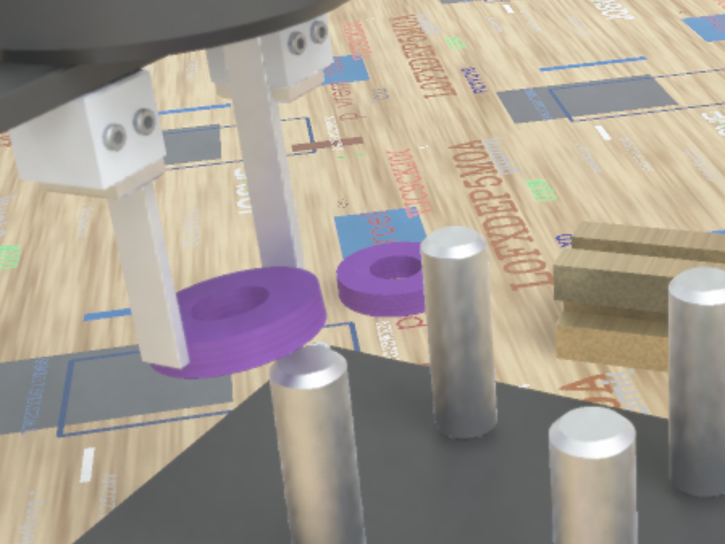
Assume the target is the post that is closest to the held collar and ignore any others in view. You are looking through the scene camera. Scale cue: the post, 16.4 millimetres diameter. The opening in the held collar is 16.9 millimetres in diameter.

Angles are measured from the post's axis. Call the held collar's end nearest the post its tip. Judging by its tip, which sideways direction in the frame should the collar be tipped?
Left
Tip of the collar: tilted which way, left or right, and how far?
7° to the right
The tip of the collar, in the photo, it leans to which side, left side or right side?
right
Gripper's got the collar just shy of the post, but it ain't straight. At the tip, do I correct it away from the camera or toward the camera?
Away
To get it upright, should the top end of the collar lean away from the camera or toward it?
toward
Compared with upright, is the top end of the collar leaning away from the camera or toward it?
away
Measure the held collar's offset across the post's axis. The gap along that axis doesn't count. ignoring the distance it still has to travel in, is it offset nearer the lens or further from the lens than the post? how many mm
further from the lens, 6 mm
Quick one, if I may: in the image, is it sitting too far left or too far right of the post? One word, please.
left
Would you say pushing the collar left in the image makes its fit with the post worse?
Yes
